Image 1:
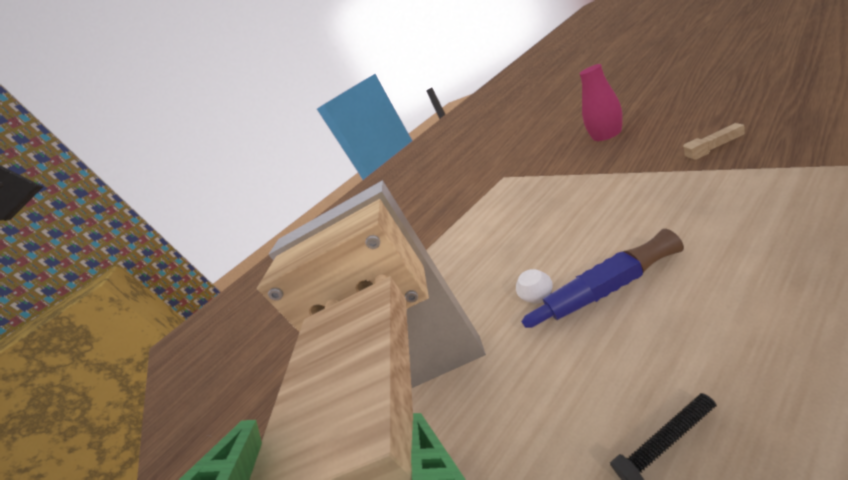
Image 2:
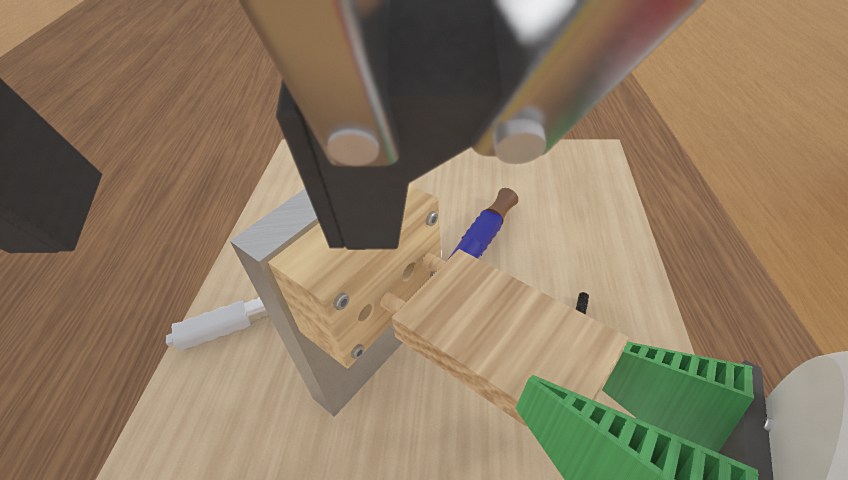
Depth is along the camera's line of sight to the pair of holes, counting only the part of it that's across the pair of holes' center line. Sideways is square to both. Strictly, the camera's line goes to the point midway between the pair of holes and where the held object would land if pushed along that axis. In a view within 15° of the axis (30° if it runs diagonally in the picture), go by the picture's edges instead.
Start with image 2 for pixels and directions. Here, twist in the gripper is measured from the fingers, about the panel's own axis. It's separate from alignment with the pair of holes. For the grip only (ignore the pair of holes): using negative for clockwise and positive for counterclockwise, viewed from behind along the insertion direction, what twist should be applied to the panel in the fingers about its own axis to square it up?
-31.0°
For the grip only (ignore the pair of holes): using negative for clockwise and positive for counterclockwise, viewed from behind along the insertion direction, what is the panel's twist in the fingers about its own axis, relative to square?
31.0°
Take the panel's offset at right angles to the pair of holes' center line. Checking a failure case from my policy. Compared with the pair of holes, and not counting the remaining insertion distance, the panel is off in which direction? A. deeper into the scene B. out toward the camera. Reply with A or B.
A
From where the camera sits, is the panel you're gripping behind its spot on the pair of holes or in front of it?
Behind
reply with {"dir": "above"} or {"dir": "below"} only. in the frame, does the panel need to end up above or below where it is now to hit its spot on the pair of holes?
{"dir": "below"}
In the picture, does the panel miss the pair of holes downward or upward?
It misses upward in the picture.
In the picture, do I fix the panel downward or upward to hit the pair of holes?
Fix it downward in the picture.
